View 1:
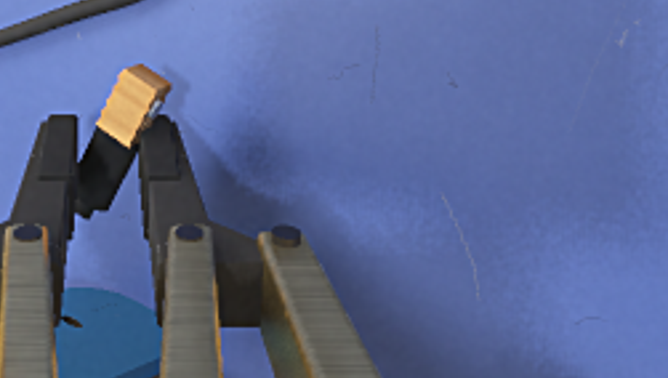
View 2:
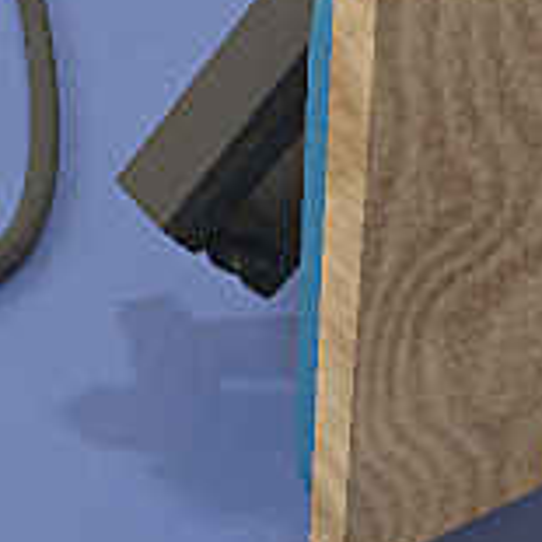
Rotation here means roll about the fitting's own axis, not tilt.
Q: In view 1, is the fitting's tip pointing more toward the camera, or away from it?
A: Away
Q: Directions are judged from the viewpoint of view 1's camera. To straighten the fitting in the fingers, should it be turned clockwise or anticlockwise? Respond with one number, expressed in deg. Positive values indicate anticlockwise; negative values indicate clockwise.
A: 32.1
